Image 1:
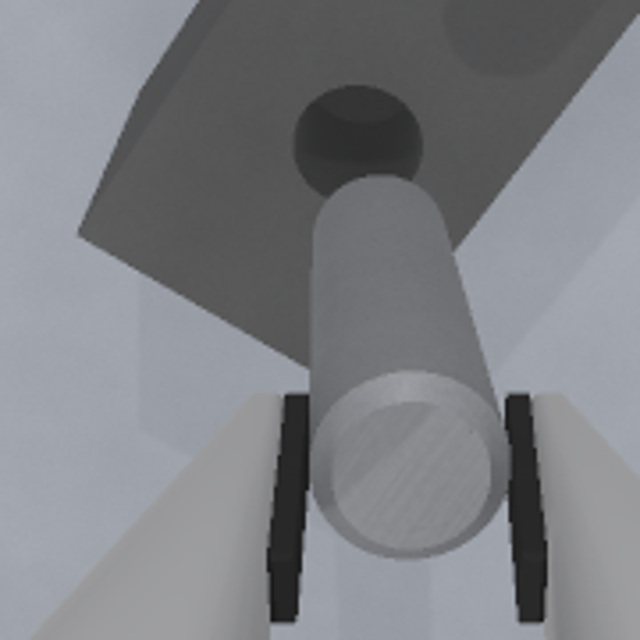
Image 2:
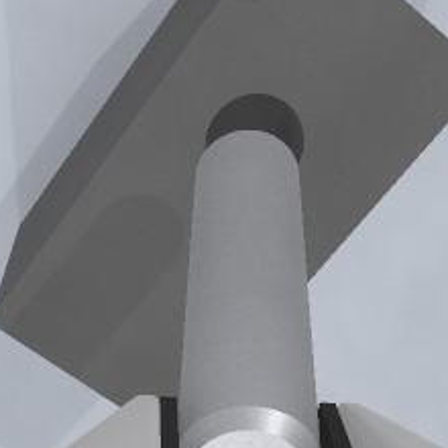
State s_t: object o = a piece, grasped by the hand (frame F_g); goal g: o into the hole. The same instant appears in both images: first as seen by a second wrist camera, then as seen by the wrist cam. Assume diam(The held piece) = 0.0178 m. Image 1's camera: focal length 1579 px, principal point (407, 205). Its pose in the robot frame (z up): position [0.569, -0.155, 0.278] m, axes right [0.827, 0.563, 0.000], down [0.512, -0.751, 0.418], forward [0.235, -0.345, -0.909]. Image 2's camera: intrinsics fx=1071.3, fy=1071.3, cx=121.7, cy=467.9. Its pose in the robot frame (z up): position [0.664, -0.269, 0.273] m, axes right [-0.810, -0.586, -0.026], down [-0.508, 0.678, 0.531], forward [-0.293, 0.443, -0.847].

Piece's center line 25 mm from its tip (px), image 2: (246, 248)
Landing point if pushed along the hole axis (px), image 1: (382, 159)
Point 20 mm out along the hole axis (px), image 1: (353, 202)
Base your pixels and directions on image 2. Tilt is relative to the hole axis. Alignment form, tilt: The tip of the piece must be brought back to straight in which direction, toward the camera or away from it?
The tip must be brought back 9° away from the camera.
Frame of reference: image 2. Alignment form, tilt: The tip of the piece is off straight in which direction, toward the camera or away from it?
The tip is off straight by 9° toward the camera.
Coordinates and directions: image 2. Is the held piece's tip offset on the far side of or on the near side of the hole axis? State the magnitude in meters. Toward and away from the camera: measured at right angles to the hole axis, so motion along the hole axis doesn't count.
0.0032 m to the near side
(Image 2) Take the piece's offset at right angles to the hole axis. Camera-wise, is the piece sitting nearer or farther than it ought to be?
nearer
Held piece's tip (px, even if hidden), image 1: (379, 236)
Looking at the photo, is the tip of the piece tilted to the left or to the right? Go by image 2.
To the right.
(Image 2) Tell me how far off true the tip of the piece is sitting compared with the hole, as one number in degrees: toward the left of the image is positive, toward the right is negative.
-6°
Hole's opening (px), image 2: (254, 144)
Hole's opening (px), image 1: (357, 146)
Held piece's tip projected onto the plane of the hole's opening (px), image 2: (237, 133)
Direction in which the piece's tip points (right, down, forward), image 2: [0.08, -0.67, 0.74]
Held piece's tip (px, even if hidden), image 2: (246, 173)
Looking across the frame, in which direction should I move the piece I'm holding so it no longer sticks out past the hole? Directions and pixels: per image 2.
To the right.
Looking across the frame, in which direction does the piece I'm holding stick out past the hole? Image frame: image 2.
To the left.
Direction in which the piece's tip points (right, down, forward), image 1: [-0.05, -0.25, 0.97]
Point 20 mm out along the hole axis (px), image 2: (263, 175)
